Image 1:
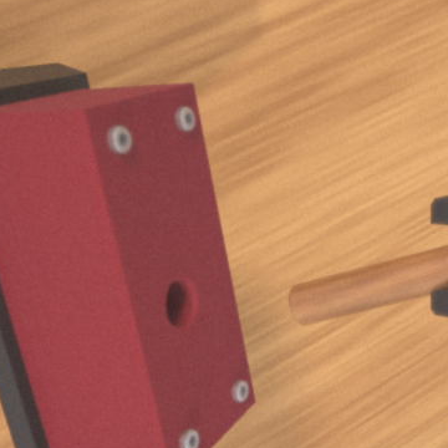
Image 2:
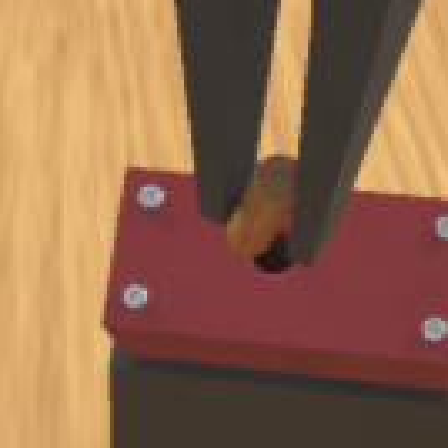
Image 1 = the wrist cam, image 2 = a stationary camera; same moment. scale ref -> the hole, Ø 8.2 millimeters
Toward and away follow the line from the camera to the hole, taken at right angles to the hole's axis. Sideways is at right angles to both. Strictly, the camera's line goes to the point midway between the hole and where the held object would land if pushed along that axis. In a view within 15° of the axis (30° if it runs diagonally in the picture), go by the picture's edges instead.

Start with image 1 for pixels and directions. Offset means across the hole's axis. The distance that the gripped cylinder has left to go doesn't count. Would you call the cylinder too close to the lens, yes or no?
No
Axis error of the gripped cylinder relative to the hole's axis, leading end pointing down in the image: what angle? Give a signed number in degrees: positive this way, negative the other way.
14
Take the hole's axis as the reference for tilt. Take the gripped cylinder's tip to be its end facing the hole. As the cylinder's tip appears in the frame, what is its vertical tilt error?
Tip tilted down
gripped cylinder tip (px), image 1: [298, 305]
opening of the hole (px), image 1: [182, 303]
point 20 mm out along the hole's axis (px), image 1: [289, 304]
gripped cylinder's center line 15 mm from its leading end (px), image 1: [379, 285]
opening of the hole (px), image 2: [273, 251]
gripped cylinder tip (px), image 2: [248, 235]
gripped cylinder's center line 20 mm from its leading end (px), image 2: [260, 213]
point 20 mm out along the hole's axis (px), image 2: [260, 217]
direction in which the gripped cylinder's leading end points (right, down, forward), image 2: [-0.13, 0.08, 0.99]
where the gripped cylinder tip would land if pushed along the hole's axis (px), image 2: [262, 267]
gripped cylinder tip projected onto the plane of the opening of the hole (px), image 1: [194, 304]
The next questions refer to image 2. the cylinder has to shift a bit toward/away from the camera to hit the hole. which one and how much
away, 2.0 mm
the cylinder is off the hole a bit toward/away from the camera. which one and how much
toward, 2.0 mm
